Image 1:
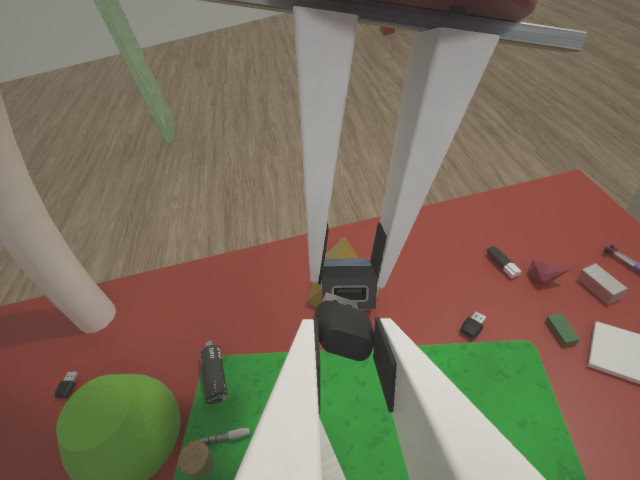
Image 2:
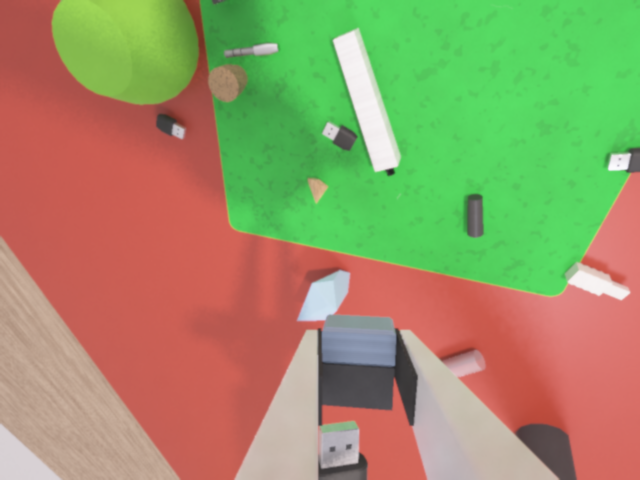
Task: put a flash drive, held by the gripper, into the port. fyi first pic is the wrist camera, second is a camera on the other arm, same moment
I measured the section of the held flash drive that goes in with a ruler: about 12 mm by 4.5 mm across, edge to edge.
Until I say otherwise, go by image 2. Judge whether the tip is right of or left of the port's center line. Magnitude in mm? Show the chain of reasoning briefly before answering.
Tip at [338, 426], port at [356, 396]
Gap along the axis ≈ 10.0 mm
Pushed straight in, it lands at [339, 397]
Its miss has a component of 17.0 px left
Scale that way ≈ 3.25 px/mm
Offset = 17.0 / 3.25 = 5.2 mm
Final answer: Left, 5.2 mm
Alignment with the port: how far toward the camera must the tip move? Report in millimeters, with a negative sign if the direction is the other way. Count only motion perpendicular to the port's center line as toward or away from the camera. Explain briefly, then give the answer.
Image 2: tip at [338, 426], port at [356, 396]
Image 1: tip at [339, 302], port at [350, 293]
Let g be the gap along the axis, d the offset away from image 2's camera, and s the offset to the right in image 2
s ≈ -5.2 mm
In image 2 it looks 9.4 mm out along the axis: 0.87 g - 0.49 d - 0.01 s = 9.4
In image 1 it looks 1.9 mm out along the axis: 0.43 g + 0.87 d + 0.26 s = 1.9
Solving: g = 10.1 mm, d = -1.2 mm
Final answer: -1.2
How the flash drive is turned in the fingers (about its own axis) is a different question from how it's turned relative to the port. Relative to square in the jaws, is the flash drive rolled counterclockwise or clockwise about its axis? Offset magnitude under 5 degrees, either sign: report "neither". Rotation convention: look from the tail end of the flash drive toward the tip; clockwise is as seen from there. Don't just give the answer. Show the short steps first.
Across its tip, its midline runs from [320, 429] to [357, 424]
Square in the fingers, that would run from [319, 425] to [358, 428]
So it's rolled about 20° clockwise
Final answer: Clockwise
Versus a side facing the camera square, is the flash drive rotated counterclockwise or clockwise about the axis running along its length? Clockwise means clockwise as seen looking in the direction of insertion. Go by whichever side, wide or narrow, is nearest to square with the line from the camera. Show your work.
Across its tip, its midline runs from [320, 429] to [357, 424]
Square to the camera, that would run from [319, 425] to [358, 427]
So it's rolled about 17° clockwise
Final answer: Clockwise
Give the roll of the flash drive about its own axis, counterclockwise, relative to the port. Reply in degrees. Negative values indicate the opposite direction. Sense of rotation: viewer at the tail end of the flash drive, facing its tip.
-20
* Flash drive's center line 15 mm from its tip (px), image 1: [342, 321]
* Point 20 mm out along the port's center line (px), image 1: [356, 318]
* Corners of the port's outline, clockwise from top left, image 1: [333, 287], [366, 287], [366, 299], [333, 300]
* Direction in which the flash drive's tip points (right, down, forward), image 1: [-0.03, -0.30, 0.95]
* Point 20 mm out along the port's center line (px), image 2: [354, 454]
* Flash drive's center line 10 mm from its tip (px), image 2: [338, 455]
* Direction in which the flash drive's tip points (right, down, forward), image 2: [0.01, -0.99, -0.15]
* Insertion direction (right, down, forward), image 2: [0.01, -0.99, -0.15]
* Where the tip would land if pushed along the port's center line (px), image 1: [336, 290]
